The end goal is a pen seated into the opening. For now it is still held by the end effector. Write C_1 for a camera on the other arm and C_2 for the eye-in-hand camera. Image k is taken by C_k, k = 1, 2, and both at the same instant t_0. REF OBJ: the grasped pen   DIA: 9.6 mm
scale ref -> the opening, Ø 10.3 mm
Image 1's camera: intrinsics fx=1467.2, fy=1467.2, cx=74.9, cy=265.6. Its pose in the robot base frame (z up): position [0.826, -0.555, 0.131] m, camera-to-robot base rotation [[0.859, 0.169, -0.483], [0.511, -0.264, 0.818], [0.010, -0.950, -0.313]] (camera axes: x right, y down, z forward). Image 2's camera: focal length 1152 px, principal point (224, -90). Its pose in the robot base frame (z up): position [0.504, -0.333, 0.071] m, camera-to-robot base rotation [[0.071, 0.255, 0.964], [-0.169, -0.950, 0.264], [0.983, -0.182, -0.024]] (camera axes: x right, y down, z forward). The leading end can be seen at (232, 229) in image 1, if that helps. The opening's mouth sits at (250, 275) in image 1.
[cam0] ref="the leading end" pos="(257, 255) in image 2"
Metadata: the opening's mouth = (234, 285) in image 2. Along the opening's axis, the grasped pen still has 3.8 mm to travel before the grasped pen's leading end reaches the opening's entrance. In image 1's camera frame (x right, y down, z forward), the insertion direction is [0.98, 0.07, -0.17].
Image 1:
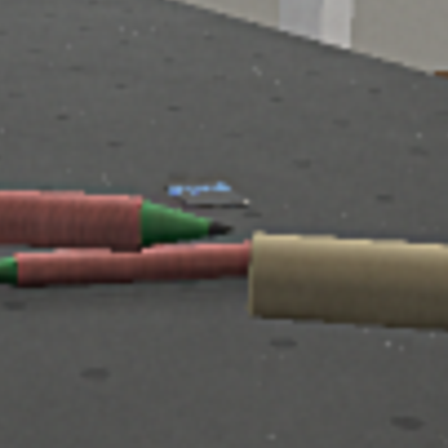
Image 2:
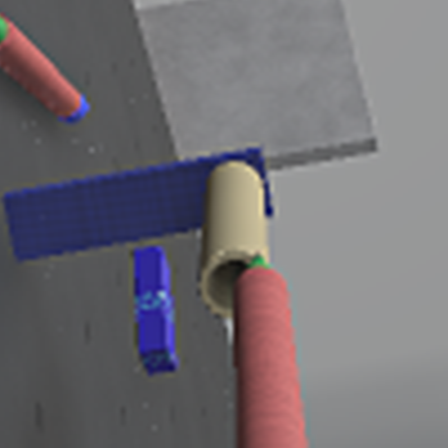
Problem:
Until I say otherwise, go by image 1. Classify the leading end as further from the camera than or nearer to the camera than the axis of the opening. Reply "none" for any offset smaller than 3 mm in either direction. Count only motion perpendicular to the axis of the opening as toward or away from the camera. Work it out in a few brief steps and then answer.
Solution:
Image 1: leading end at (232, 229), opening at (250, 275)
Image 2: leading end at (257, 255), opening at (234, 285)
Let g be the gap along the axis, d the offset away from image 1's camera, and s the offset downward in image 1
s ≈ -7.3 mm
In image 1 it looks 3.5 mm out along the axis: 1.0 g - 0.05 d = 3.5
In image 2 it looks -5.4 mm out along the axis: 0.39 g - 0.81 d + 0.43 s = -5.4
Solving: g = 3.7 mm, d = 4.6 mm
Answer: further

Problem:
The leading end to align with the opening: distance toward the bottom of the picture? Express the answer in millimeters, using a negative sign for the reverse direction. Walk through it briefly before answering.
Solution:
Leading end at (232, 229), opening at (250, 275)
Gap along the axis ≈ 3.8 mm
Pushed straight in, it lands at (255, 231)
Its miss has a component of 44.1 px toward the top of the picture
Scale that way ≈ 6.02 px/mm
Offset = 44.1 / 6.02 = 7.3 mm
Answer: 7.3

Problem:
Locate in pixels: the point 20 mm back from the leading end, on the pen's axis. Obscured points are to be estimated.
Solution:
(114, 223)

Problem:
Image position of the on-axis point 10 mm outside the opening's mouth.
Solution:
(190, 271)

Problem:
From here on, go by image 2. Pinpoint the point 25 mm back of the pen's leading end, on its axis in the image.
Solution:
(262, 319)

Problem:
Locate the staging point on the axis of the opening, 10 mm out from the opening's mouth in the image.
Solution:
(234, 308)

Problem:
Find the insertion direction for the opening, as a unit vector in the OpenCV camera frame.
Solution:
[0.01, -0.09, 1.00]

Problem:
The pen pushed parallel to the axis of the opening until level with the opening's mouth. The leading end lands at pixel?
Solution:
(257, 247)
